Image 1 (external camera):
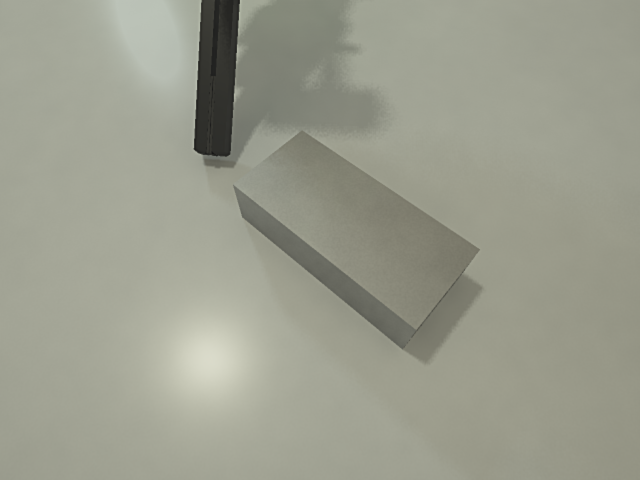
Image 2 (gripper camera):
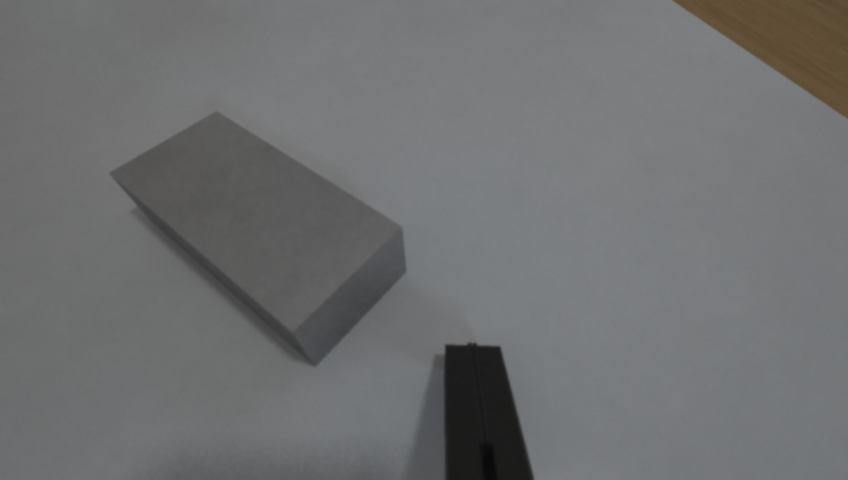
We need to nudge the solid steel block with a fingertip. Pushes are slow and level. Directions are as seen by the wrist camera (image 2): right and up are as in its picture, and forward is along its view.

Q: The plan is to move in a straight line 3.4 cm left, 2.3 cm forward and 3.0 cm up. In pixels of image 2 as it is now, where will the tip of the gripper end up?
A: (365, 254)

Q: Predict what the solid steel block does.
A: It slides, and turns counterclockwise by about 10° (seen from above).

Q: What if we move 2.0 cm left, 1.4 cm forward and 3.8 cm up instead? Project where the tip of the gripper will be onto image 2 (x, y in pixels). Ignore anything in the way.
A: (403, 230)
